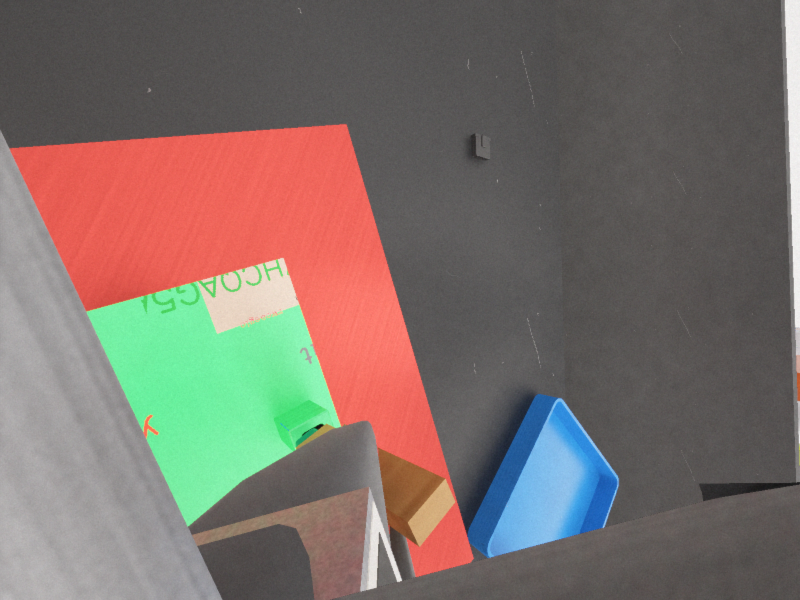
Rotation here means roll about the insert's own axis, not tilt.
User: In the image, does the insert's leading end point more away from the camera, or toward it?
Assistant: Away
